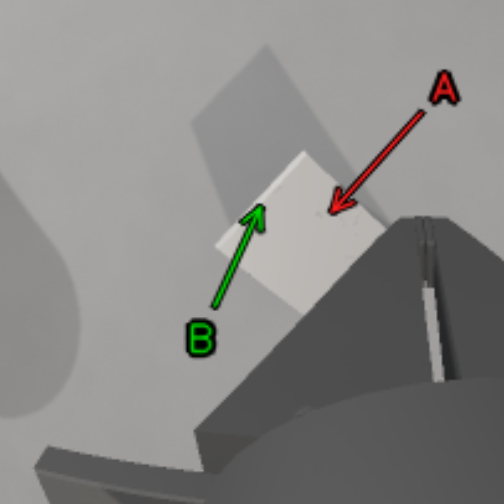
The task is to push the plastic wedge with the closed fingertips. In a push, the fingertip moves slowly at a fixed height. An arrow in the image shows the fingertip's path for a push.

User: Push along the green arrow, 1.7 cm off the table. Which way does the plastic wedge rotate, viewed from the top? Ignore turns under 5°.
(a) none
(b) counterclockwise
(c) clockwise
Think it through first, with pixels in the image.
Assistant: The push goes from (214, 306) to (260, 208).
In the image, it goes mostly up.
The center of mass is at (305, 236).
The push's line passes left of the center of mass.
Pushing up, left of the center of mass, turns it clockwise.
Answer: c
